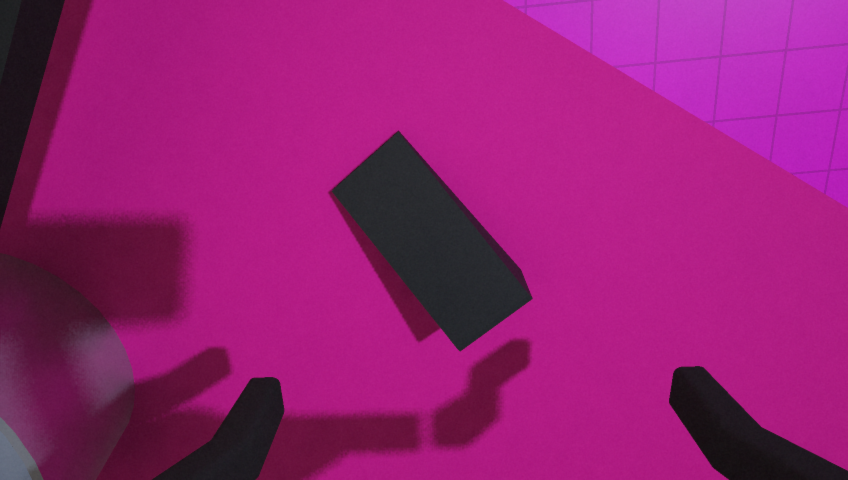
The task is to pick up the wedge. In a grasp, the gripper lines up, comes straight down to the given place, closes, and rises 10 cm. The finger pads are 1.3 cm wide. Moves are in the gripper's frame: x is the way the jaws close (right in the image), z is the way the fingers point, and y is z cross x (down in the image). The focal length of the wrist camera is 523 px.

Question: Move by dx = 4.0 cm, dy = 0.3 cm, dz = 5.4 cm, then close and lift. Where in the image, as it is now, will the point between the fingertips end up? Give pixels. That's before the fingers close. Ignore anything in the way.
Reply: (568, 306)

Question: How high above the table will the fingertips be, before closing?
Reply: 0.5 cm

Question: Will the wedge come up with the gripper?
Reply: No
